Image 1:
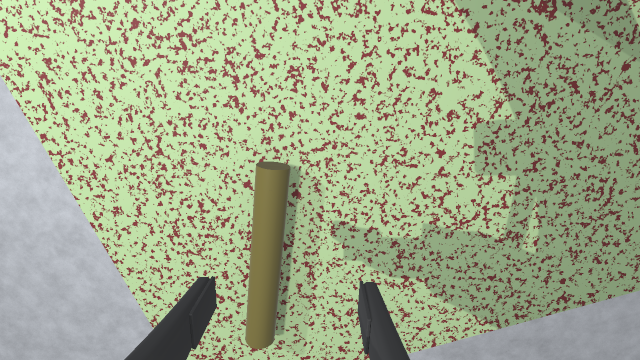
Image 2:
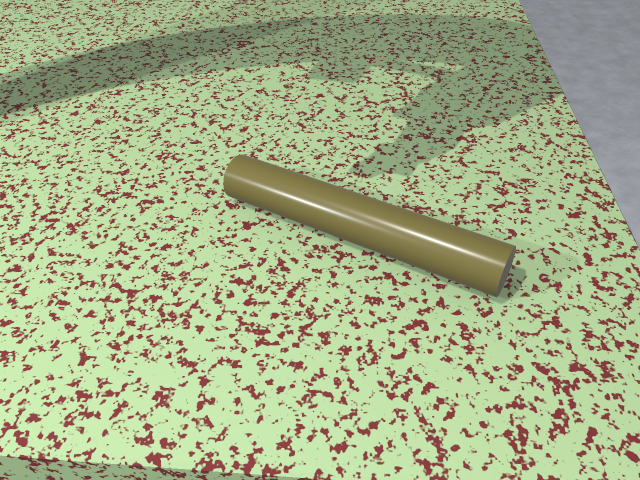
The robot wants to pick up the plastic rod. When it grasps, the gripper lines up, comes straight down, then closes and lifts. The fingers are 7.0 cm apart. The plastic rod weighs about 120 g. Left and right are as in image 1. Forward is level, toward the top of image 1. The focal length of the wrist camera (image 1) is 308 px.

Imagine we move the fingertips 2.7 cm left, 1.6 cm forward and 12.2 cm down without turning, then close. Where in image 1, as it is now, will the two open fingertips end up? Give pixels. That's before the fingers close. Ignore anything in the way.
[229, 187] and [311, 189]

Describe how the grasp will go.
It slips out of the fingers as they lift.

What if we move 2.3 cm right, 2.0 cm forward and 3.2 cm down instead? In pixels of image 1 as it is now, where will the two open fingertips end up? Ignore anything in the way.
[272, 226] and [393, 230]

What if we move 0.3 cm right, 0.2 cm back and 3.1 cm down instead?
[239, 261] and [357, 265]

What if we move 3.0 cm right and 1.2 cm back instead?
[278, 312] and [417, 316]

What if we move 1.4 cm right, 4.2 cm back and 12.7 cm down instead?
[280, 245] and [356, 247]

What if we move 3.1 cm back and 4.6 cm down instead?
[243, 288] and [349, 291]

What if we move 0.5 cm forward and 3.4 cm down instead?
[234, 248] and [352, 252]

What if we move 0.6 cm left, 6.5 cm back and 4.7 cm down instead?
[238, 329] and [339, 332]

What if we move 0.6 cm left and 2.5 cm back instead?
[208, 333] and [344, 337]
